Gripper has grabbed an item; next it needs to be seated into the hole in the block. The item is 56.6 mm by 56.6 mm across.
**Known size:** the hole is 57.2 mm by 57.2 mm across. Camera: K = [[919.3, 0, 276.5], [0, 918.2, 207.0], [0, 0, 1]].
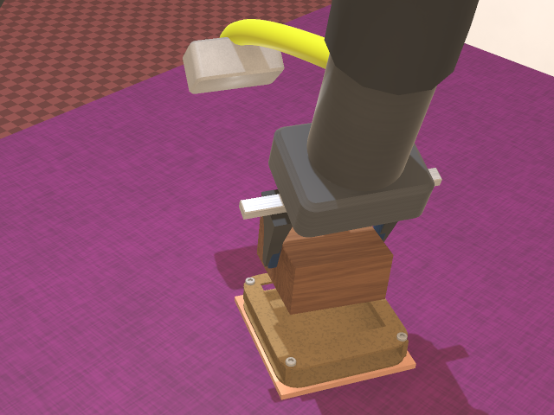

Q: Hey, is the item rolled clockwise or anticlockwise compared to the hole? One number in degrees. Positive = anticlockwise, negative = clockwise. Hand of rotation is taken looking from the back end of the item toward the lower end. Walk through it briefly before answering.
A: Across its lower end, its midline runs from [272, 283] to [364, 269]
Matched to the hole, that would run from [272, 283] to [364, 269]
So it's rolled about 0°
So: 0
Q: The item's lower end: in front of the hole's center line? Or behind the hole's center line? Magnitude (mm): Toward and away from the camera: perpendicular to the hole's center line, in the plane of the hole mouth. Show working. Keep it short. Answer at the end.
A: Lower end at [319, 276], hole at [321, 304]
Gap along the axis ≈ 24.8 mm
Pushed straight in, it lands at [316, 309]
Its miss has a component of 5.2 px toward the viewer
Scale that way ≈ 1.12 px/mm
Offset = 5.2 / 1.12 = 4.6 mm
So: 4.6 mm in front
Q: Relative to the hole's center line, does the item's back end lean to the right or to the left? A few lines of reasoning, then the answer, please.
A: Lower end at [319, 276]
20 mm back along its center line: [323, 248]
If it were straight, that would be at [321, 248]
The difference has a component of 1.6 px to the right
At about 1.79 px/mm, that's 1.6 / 1.79 = 0.9 mm
Its back end leans asin(0.9 / 20) = 3° that way, so its lower end points to the left
So: Right
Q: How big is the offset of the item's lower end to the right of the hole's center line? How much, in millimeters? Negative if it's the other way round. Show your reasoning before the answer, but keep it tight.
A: Lower end at [319, 276], hole at [321, 304]
Gap along the axis ≈ 24.8 mm
Pushed straight in, it lands at [316, 309]
Its miss has a component of 4.7 px to the left
Scale that way ≈ 1.7 px/mm
Offset = 4.7 / 1.7 = 2.8 mm
So: -2.8
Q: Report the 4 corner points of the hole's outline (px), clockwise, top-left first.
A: [260, 283], [347, 266], [386, 326], [293, 346]
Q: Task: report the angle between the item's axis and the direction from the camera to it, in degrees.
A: 53
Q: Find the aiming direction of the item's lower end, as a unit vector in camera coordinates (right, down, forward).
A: [-0.08, 0.83, 0.55]
